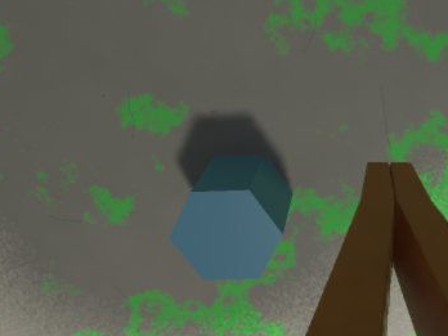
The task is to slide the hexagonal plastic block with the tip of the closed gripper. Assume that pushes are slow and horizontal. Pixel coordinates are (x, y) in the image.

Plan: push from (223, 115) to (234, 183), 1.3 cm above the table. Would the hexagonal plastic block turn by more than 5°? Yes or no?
No
